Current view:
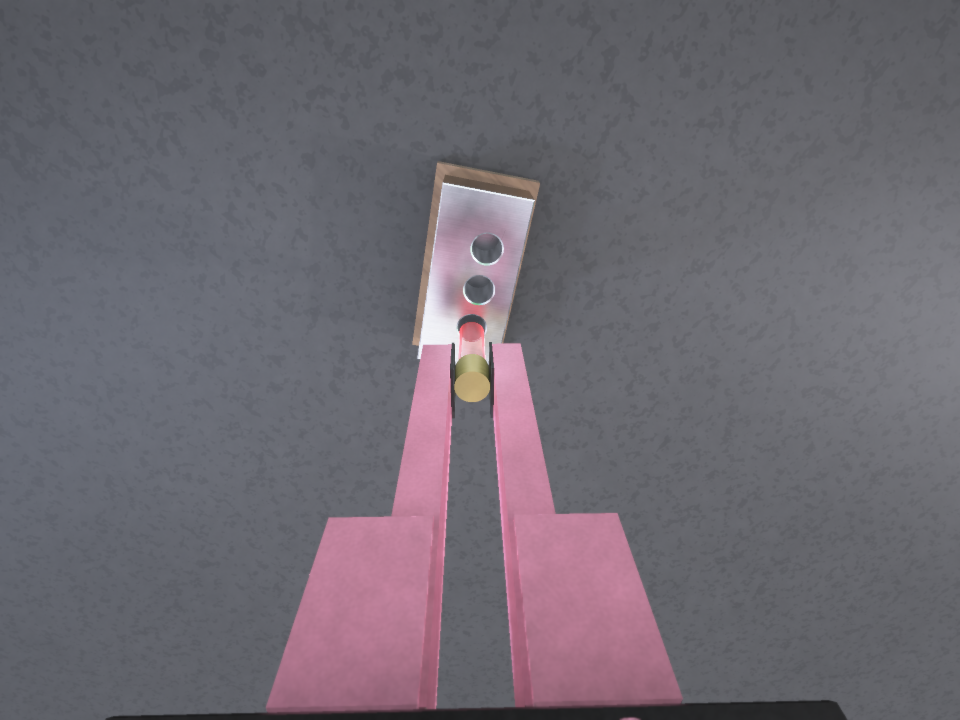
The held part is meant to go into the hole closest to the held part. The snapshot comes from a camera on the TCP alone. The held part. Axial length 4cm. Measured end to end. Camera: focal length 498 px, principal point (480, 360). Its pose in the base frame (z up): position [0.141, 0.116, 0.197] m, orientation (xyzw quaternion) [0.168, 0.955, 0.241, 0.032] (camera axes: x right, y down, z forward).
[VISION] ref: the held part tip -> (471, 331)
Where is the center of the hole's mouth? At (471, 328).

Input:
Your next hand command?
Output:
It's lined up and straight, so slide it straight in.
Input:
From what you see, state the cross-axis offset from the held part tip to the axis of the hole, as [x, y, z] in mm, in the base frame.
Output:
[0.0, 0.0, 0.0]
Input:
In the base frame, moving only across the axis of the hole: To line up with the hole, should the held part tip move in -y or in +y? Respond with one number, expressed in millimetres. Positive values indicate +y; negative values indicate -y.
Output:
0
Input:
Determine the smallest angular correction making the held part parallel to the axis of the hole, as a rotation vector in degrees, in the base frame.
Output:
[0, 0, 0]
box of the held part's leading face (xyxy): [460, 321, 482, 341]
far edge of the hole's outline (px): (471, 340)
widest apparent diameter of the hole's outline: 28 px
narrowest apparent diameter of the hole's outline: 25 px
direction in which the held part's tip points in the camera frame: [-0.02, -0.47, 0.88]
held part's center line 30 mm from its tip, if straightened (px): (472, 371)
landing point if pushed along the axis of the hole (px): (471, 328)
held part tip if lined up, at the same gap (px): (471, 332)
